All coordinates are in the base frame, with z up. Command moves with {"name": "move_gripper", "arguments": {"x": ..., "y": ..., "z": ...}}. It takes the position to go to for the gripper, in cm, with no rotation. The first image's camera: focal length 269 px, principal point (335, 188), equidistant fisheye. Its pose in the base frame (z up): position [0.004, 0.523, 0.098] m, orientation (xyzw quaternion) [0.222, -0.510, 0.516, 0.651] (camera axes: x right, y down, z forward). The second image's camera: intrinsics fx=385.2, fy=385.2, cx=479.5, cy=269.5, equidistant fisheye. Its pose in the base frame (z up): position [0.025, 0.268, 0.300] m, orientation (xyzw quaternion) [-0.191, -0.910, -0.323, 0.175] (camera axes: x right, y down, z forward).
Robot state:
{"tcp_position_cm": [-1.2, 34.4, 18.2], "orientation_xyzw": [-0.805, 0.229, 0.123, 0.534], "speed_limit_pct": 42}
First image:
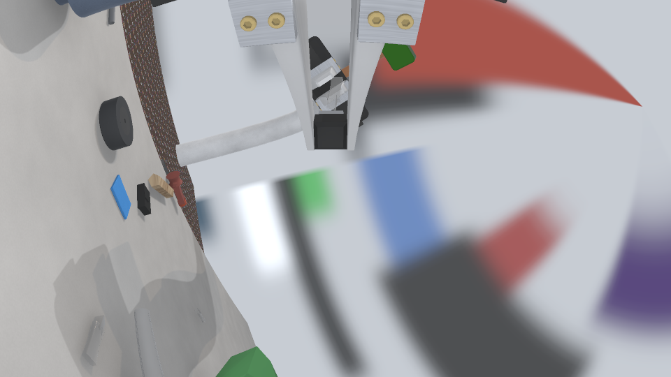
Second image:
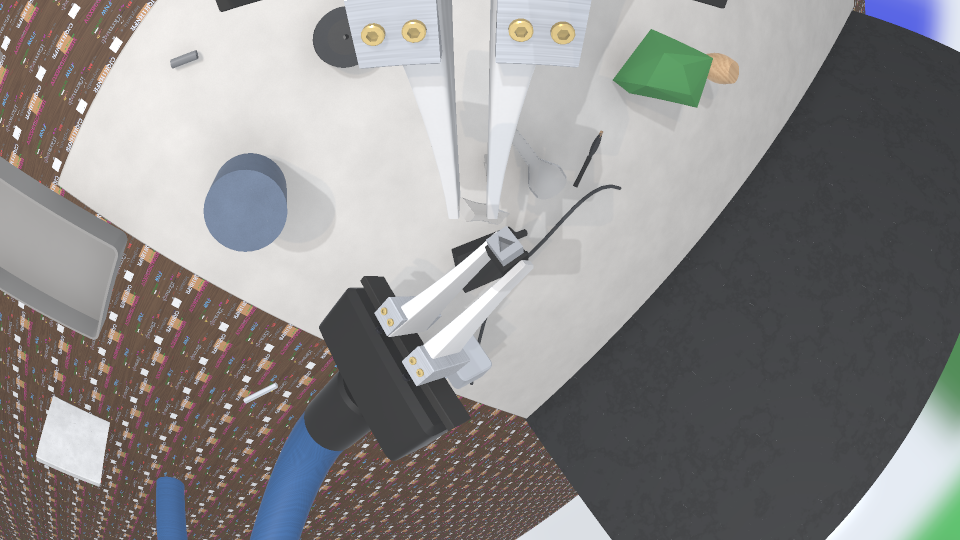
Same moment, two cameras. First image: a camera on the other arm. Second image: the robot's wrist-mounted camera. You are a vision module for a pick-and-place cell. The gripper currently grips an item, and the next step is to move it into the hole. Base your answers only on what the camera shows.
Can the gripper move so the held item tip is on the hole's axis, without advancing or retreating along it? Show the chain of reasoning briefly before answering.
Now at [-1.2, 34.4, 18.2]
Move by [0.2, 0.0, 0.0]
x: -1.2 + 0.2 = -1.0
y: 34.4 + 0.0 = 34.4
z: 18.2 + 0.0 = 18.2
Answer: {"name": "move_gripper", "arguments": {"x": -1.0, "y": 34.4, "z": 18.2}}

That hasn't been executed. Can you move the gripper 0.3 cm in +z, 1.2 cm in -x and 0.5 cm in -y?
{"name": "move_gripper", "arguments": {"x": -2.4, "y": 33.9, "z": 18.5}}
